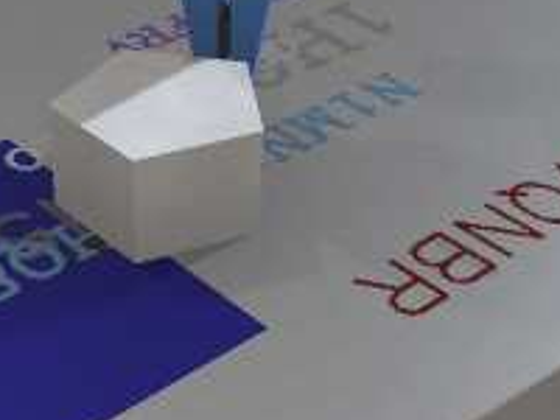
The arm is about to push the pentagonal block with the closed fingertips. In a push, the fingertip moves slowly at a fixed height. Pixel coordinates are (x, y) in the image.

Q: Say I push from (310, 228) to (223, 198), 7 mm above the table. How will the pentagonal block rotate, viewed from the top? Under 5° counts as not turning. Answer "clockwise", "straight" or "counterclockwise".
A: straight
